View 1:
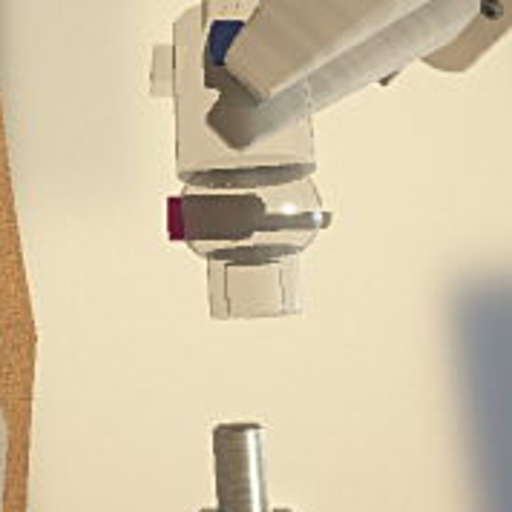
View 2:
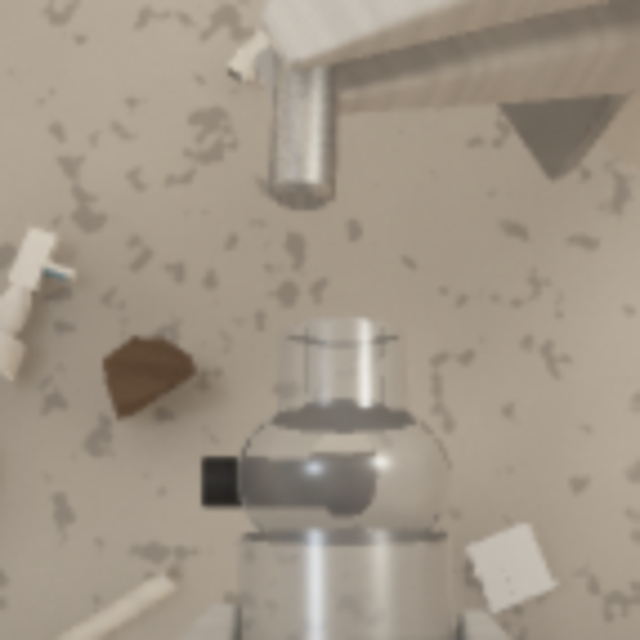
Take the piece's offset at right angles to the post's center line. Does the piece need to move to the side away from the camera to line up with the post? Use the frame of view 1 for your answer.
Yes
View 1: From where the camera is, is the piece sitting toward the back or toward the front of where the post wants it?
front
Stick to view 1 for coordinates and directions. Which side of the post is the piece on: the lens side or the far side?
the lens side
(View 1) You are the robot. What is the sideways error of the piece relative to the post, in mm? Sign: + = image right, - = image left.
+3.5 mm
